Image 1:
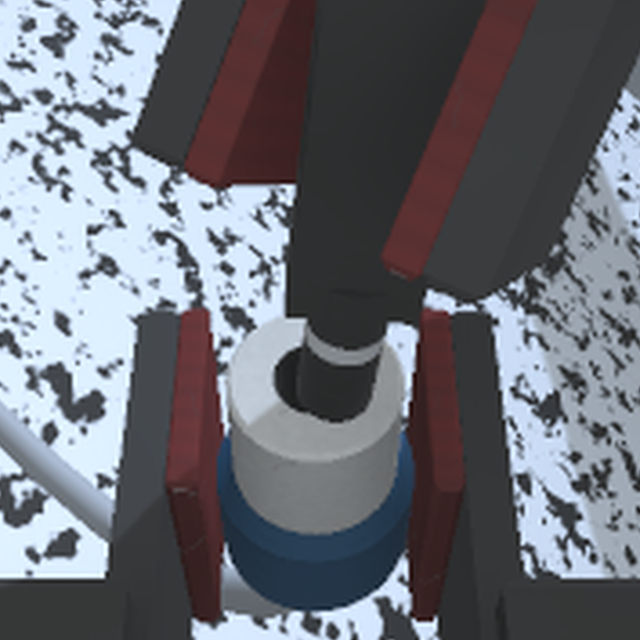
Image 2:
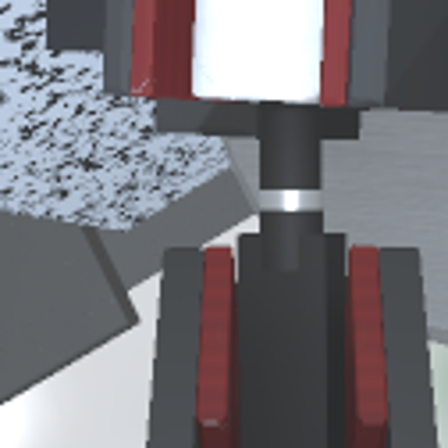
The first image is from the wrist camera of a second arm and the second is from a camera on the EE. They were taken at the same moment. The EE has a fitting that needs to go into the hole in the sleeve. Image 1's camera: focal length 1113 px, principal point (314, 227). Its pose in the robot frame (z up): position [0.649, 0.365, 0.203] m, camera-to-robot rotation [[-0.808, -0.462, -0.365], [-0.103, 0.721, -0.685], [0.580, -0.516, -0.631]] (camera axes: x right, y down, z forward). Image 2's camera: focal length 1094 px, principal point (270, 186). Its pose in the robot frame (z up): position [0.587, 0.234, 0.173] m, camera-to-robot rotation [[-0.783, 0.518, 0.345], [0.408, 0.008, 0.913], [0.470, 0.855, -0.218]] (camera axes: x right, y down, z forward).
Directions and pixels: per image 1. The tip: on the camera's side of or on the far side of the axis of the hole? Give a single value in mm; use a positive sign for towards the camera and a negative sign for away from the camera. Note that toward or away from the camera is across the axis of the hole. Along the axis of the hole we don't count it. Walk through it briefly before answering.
Image 1: tip at (333, 392), hole at (315, 378)
Image 2: tip at (290, 111), hole at (267, 101)
Let g be the gap along the axis, d the offset away from image 1's camera, and s the offset to the right in image 1
s ≈ 1.3 mm
In image 1 it looks -1.0 mm out along the axis: 0.55 g + 0.83 d - 0.01 s = -1.0
In image 2 it looks 0.8 mm out along the axis: 1.0 g - 0.02 d - 0.01 s = 0.8
Solving: g = 0.8 mm, d = -1.7 mm
Answer: 1.7

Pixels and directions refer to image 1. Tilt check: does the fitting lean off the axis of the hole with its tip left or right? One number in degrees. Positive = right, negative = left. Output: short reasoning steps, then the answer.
Tip at (333, 392)
30 mm back along its center line: (396, 47)
If it were straight, that would be at (341, 64)
The difference has a component of 56.6 px right
At about 19.72 px/mm, that's 56.6 / 19.72 = 2.9 mm
Its back end leans asin(2.9 / 30) = 6° that way, so its tip points left
Answer: -6

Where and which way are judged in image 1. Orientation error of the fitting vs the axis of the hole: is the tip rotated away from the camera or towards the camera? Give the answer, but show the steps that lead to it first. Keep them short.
Tip at (333, 392)
30 mm back along its center line: (396, 47)
If it were straight, that would be at (341, 64)
The difference has a component of 19.3 px away from the camera
At about 12.8 px/mm, that's 19.3 / 12.8 = 1.5 mm
Its back end leans asin(1.5 / 30) = 3° that way, so its tip points towards the camera
Answer: towards

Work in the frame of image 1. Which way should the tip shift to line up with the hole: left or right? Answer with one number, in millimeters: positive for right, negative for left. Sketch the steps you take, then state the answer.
Tip at (333, 392), hole at (315, 378)
Gap along the axis ≈ 0.7 mm
Pushed straight in, it lands at (333, 397)
Its miss has a component of 18.6 px right
Scale that way ≈ 13.99 px/mm
Offset = 18.6 / 13.99 = 1.3 mm
Answer: -1.3
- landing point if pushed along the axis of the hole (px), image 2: (290, 102)

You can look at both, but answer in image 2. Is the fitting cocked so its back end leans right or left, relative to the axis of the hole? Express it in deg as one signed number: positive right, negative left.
3

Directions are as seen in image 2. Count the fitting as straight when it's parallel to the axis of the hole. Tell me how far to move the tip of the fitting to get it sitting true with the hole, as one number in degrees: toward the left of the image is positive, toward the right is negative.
-3°

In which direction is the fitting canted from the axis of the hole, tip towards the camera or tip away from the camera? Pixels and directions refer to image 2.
away

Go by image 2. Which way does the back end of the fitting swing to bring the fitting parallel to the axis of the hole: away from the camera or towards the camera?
away

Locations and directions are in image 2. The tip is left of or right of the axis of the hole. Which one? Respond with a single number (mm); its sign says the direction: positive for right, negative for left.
2.0

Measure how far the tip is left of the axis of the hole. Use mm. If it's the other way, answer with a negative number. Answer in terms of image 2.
-2.0
